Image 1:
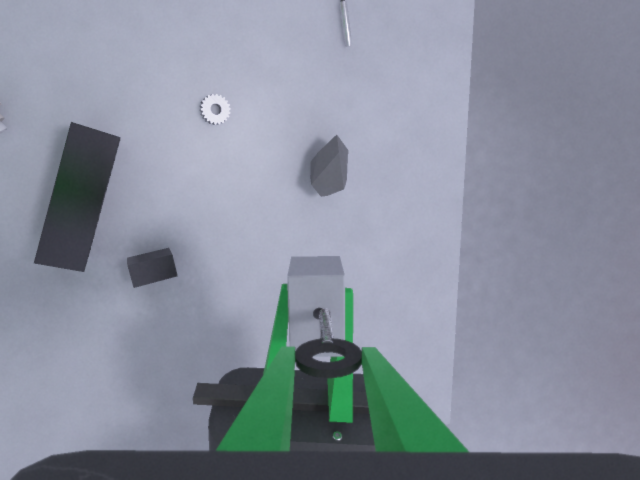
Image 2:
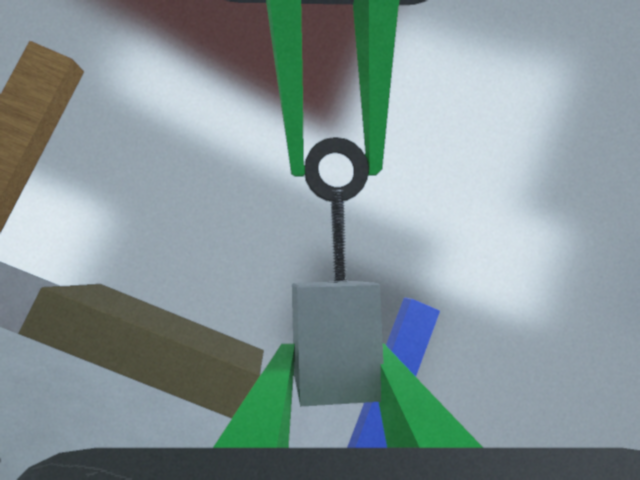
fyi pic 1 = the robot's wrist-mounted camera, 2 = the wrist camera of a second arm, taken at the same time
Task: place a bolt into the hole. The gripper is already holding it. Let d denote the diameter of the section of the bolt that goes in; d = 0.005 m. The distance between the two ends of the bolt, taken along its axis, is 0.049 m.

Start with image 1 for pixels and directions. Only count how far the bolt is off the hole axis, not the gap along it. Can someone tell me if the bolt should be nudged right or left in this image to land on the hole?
It should be nudged left.
